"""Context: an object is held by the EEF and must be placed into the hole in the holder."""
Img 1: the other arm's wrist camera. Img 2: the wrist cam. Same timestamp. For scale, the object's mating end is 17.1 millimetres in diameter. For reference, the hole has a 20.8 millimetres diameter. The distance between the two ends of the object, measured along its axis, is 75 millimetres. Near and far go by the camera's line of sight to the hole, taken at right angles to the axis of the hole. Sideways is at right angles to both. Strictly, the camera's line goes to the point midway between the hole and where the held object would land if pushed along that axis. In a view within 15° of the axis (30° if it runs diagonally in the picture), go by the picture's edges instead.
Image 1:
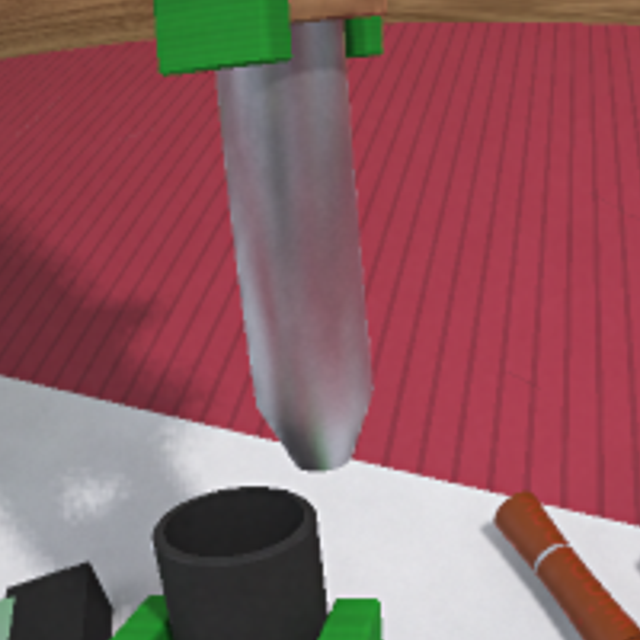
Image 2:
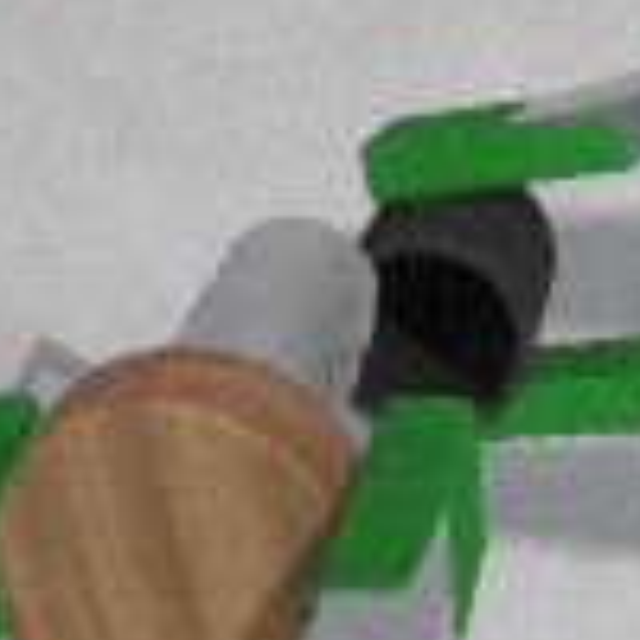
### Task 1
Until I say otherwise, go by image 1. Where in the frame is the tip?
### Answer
(323, 458)
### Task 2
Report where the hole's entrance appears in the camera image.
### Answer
(233, 521)
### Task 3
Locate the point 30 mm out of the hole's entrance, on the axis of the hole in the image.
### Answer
(206, 320)
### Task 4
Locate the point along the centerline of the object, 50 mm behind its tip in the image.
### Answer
(285, 117)
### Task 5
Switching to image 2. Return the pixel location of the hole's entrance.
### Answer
(424, 340)
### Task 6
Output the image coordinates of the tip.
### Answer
(311, 265)
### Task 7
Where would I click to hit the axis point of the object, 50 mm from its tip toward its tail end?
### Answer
(226, 450)
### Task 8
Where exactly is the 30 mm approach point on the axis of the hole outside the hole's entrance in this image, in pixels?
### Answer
(380, 444)
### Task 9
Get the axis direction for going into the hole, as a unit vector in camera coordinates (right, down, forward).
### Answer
[0.00, -0.23, 0.97]
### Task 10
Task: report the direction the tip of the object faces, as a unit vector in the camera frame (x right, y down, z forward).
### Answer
[-0.06, -0.24, 0.97]
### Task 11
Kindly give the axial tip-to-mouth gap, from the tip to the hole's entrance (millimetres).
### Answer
5.7 mm
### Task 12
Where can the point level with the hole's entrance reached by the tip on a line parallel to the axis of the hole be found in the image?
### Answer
(321, 249)
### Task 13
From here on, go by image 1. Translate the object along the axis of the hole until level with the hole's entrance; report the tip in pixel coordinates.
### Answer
(326, 492)
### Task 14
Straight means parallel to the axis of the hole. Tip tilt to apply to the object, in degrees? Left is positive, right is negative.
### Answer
+2.0°
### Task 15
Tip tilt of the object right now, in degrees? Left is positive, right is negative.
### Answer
-2.0°
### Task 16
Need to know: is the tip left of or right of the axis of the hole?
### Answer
Right
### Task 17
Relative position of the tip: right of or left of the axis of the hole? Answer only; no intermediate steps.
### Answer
Right
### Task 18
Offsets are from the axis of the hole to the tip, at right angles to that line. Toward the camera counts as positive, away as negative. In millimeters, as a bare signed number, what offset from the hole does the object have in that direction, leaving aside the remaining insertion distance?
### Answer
-5.5
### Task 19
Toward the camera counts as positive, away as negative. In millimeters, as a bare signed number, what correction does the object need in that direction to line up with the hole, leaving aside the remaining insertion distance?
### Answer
5.5
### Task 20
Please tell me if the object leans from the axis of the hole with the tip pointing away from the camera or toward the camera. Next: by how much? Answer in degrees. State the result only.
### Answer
Away, 2.6°
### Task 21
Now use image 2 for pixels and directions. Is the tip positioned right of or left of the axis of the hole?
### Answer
Left
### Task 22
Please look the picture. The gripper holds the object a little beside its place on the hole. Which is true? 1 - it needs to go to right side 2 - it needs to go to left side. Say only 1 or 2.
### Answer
1
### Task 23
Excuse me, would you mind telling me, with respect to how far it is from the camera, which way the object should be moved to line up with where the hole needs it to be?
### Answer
Farther from the camera
